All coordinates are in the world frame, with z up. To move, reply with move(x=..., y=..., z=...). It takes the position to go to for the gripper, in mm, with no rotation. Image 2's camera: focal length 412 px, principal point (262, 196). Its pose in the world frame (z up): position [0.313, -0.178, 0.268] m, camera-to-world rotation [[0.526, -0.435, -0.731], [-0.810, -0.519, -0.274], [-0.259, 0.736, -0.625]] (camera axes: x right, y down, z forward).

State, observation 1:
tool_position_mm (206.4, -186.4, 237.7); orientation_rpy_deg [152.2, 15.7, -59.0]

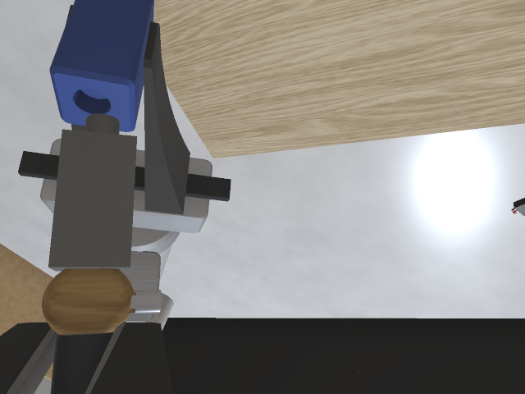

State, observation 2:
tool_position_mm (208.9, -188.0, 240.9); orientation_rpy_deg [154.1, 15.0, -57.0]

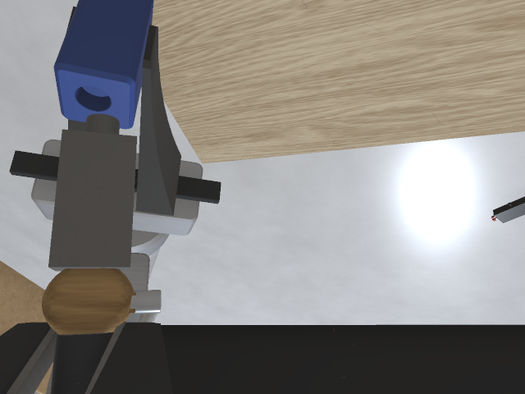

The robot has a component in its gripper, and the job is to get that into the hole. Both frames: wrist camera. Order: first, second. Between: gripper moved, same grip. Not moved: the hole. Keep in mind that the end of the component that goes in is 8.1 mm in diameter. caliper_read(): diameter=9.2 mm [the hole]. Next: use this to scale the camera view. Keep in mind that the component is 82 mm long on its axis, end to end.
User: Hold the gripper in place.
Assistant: move(x=208.9, y=-188.0, z=240.9)

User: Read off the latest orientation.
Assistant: [154.1, 15.0, -57.0]

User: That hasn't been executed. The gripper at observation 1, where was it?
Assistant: (206.4, -186.4, 237.7)
